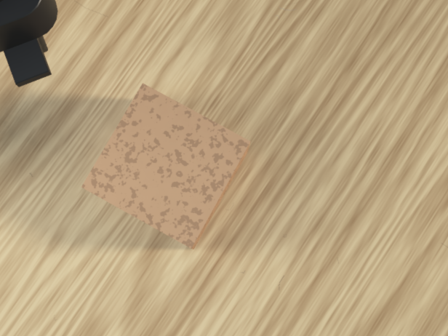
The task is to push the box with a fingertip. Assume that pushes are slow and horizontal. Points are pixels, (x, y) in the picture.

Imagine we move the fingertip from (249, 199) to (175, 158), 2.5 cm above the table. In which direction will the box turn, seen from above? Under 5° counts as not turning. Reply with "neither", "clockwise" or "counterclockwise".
counterclockwise
